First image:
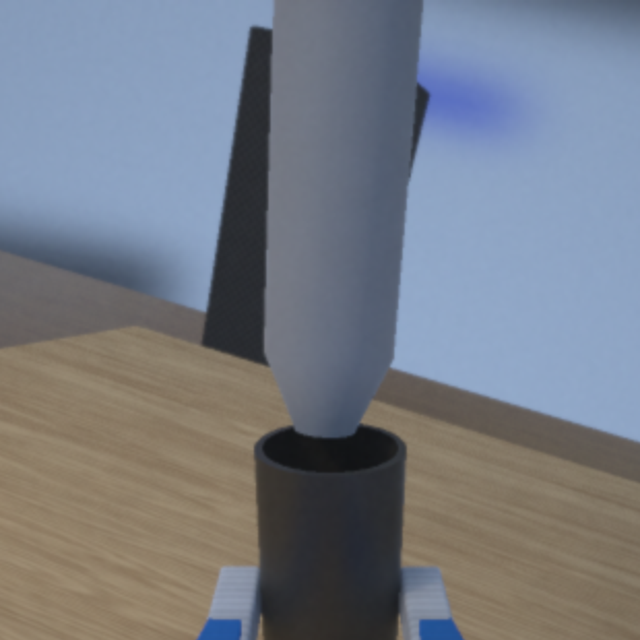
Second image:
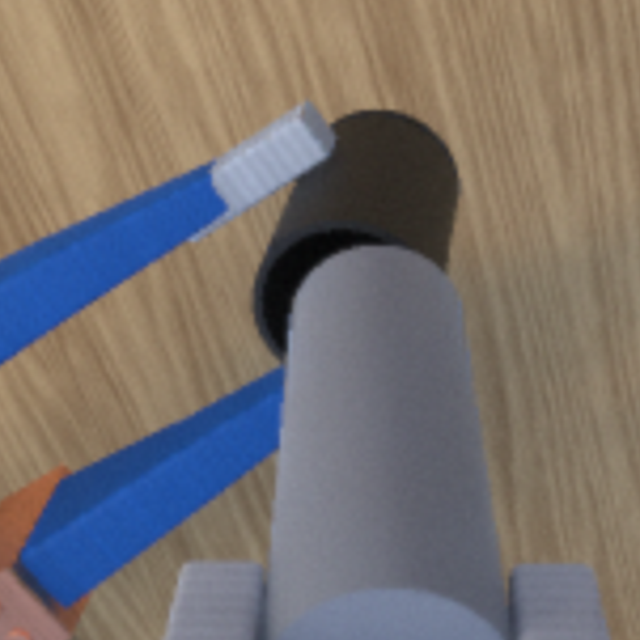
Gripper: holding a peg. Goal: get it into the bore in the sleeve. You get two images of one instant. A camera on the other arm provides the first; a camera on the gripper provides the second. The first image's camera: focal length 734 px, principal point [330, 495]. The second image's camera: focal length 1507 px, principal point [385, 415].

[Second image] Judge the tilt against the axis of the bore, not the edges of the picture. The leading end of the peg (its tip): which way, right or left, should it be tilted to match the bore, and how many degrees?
Right, 6°
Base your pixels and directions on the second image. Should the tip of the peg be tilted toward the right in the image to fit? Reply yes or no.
yes
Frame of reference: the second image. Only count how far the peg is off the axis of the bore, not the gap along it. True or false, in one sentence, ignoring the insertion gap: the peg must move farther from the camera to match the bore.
True, it must move farther from the camera.
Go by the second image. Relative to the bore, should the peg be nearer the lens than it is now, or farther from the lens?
Farther
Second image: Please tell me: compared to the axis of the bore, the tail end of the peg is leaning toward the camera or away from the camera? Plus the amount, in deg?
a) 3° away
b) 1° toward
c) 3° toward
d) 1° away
c
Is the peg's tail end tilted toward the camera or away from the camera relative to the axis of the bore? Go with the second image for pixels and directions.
Toward
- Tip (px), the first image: [324, 429]
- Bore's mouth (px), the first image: [330, 446]
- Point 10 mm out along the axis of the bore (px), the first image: [330, 389]
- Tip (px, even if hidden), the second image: [376, 283]
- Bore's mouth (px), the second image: [344, 307]
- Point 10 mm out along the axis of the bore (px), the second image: [335, 340]
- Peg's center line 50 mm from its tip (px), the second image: [382, 474]
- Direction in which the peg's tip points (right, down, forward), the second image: [-0.02, -0.48, 0.87]
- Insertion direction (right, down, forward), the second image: [0.10, -0.49, 0.86]
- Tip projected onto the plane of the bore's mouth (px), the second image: [376, 281]
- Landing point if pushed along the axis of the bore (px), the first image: [324, 433]
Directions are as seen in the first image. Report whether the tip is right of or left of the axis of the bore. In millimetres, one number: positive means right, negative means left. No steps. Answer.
-0.9
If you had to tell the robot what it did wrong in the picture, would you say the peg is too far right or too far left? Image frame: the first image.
I'd say it's too far left.
